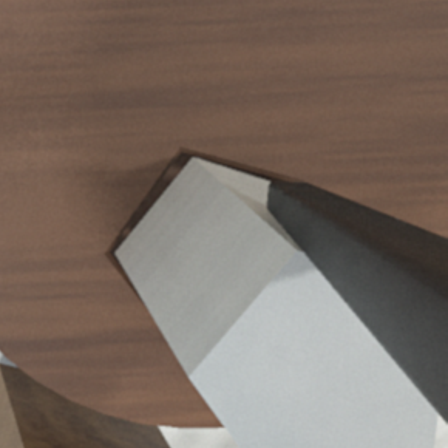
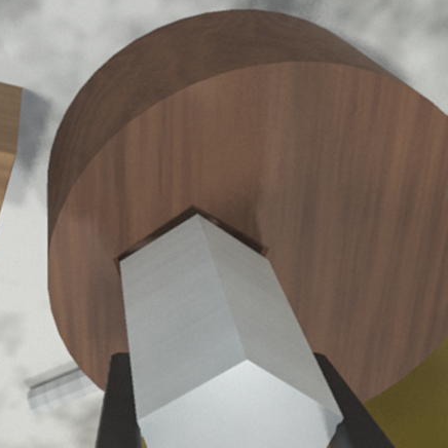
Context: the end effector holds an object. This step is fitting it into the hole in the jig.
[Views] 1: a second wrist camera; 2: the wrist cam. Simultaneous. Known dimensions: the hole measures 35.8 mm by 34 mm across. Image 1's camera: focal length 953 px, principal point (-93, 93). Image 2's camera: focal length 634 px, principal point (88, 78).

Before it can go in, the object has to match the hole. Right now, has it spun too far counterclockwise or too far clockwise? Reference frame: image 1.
clockwise
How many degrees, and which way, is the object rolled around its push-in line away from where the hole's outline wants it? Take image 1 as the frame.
2.3° clockwise.
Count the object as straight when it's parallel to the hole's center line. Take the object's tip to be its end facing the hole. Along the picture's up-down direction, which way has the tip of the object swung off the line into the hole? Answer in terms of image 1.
Upward
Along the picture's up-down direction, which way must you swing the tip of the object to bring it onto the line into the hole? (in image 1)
Downward
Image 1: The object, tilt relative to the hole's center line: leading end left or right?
Right
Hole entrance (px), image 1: (214, 248)
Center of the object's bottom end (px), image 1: (219, 253)
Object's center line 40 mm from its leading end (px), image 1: (314, 360)
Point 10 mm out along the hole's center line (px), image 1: (234, 266)
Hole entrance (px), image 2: (190, 274)
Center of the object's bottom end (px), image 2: (193, 281)
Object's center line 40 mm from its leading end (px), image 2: (231, 421)
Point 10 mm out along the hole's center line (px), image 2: (200, 302)
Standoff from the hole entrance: 2.6 mm
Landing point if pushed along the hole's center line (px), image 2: (190, 274)
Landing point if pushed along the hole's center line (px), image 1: (214, 248)
